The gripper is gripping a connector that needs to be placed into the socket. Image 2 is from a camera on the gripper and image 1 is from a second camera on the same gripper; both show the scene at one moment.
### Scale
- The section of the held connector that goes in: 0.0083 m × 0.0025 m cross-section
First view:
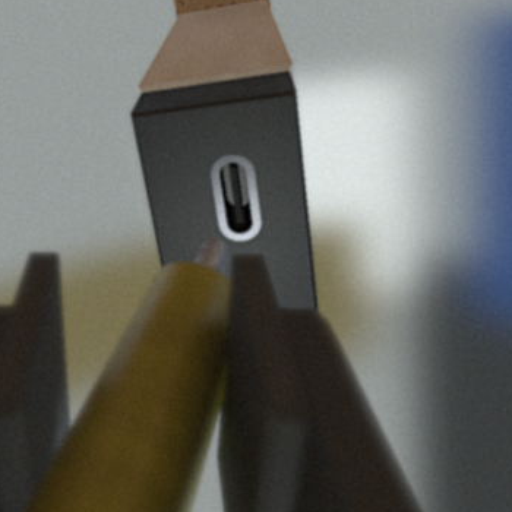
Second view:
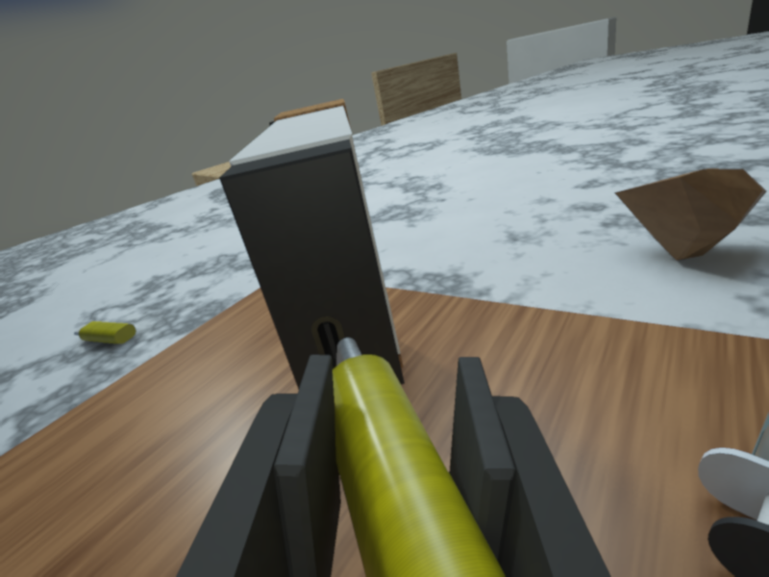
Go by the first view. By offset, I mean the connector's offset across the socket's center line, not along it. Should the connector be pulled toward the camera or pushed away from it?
pulled

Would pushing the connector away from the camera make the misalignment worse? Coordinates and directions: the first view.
Yes

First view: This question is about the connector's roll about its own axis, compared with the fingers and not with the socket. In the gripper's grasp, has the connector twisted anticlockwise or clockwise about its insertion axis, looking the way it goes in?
Clockwise

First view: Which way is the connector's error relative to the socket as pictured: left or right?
Left

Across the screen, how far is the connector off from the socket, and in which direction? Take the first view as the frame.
2.2 mm to the left

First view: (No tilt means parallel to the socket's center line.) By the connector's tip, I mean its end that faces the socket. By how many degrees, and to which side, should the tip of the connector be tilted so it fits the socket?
11° to the left

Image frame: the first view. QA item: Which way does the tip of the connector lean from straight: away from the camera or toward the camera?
The tip leans 2° toward the camera.

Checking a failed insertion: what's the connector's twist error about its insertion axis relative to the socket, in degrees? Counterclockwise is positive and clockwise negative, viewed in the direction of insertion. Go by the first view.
-15°

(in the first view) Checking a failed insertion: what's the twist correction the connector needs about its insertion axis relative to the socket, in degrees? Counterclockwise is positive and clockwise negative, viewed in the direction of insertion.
15°

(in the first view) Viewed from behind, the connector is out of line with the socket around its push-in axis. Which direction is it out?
Clockwise
